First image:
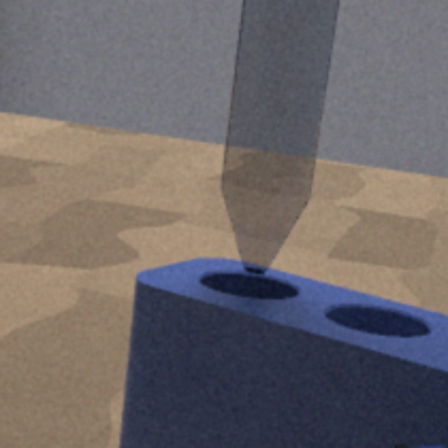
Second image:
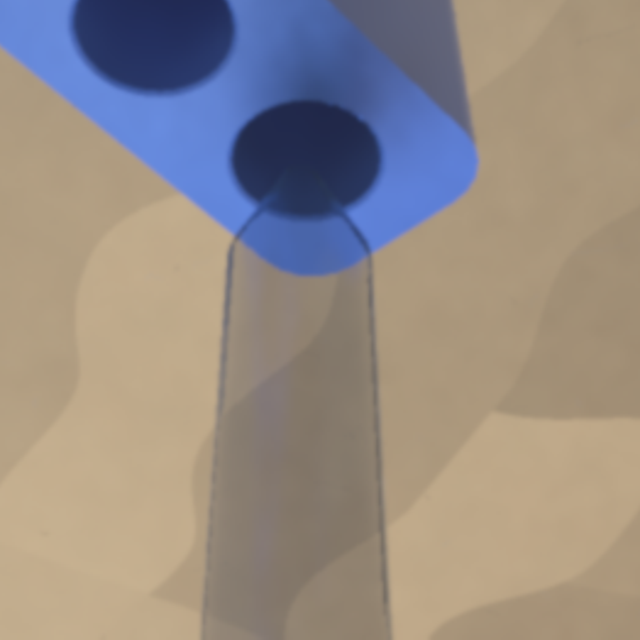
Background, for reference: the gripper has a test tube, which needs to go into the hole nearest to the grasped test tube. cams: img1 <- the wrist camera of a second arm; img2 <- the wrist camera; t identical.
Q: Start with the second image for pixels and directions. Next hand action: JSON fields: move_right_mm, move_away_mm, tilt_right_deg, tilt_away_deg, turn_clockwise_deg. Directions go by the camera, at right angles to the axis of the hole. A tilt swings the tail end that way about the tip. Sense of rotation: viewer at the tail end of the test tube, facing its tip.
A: {"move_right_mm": 0.7, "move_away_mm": 0.0, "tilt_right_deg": 0, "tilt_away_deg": 0, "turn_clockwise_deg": 0}
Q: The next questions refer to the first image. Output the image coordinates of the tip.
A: [254, 270]
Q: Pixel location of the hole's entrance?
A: [249, 284]
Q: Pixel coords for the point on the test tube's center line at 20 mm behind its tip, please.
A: [269, 162]
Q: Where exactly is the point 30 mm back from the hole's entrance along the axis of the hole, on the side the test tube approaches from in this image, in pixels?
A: [271, 120]
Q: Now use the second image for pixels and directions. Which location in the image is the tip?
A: [300, 176]
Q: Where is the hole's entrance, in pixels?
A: [306, 162]
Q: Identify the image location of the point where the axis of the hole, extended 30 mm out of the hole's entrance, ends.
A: [305, 347]
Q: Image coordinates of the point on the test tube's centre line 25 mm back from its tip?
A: [299, 330]
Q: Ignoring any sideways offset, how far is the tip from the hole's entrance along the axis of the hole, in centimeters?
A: 0.3 cm
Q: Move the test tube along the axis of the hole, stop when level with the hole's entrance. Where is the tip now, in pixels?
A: [300, 162]
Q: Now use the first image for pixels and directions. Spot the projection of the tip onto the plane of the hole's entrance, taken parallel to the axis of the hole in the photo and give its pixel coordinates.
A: [252, 284]
